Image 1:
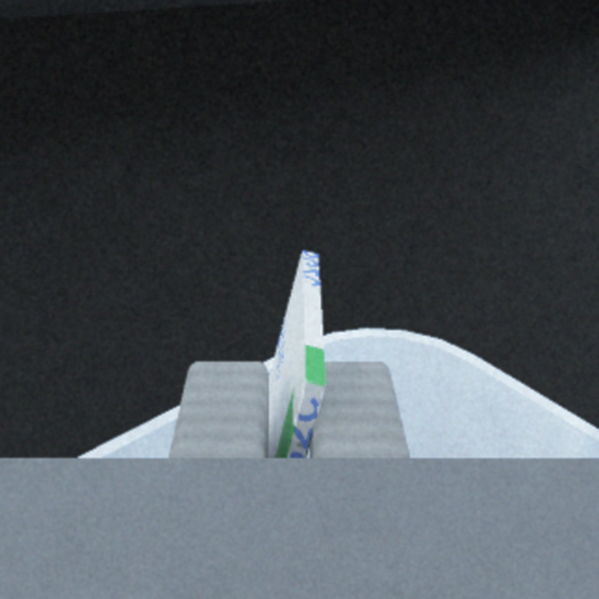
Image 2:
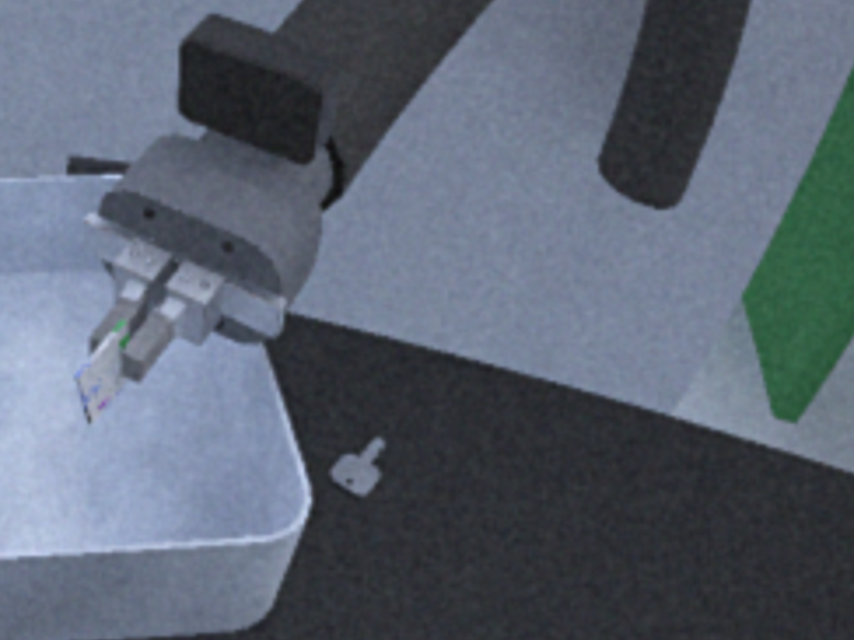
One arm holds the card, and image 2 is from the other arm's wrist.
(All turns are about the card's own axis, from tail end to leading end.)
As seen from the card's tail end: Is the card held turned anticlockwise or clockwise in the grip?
Clockwise
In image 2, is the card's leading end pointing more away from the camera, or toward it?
Toward
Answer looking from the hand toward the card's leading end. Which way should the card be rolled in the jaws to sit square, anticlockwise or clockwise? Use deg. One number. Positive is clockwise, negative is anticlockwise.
-14
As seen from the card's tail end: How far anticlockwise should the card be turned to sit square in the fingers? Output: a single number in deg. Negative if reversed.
+14
